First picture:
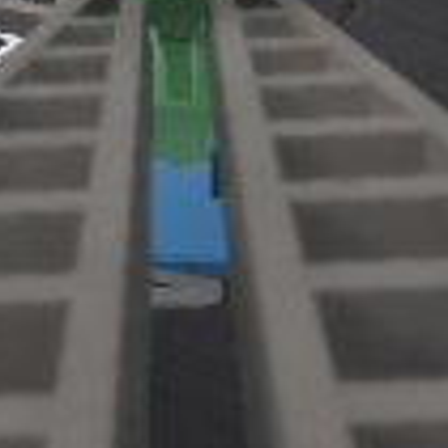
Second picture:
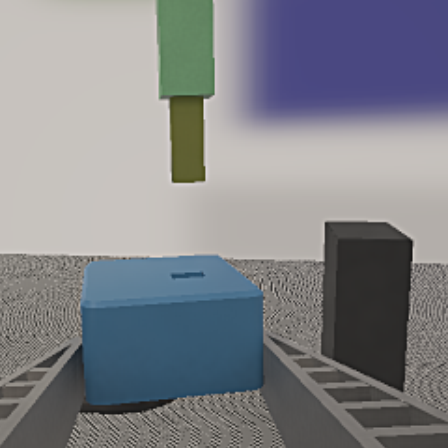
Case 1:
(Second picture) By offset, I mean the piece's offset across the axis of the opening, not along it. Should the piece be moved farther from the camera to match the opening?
Yes
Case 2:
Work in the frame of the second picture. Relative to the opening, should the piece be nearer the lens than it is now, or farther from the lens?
Farther
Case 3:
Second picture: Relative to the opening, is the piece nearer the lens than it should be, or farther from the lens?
Nearer
